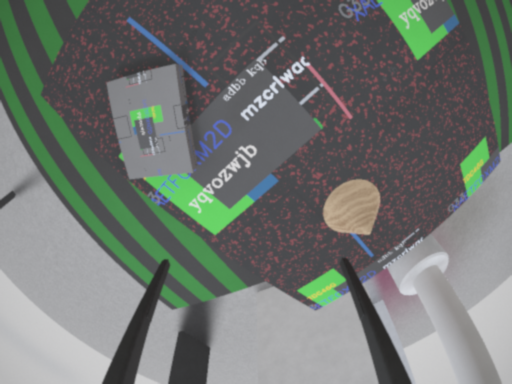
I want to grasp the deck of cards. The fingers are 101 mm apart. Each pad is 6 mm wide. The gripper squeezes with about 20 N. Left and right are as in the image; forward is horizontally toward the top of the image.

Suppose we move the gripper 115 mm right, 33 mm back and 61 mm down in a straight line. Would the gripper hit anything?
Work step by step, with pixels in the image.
Path of the gripper's tip: (255, 264) to (375, 234)
Height above the table: 89 mm to 28 mm
Nothing is in the way.
Answer: No.
